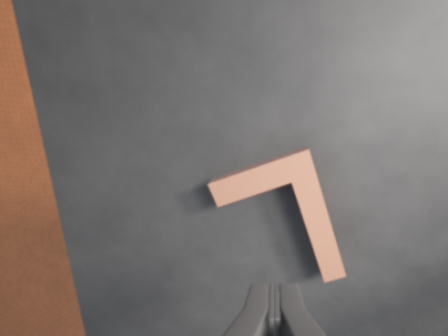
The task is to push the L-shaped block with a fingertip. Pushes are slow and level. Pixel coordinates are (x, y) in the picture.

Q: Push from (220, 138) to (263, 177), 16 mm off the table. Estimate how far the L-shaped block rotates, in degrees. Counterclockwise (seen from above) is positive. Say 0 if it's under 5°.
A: 0
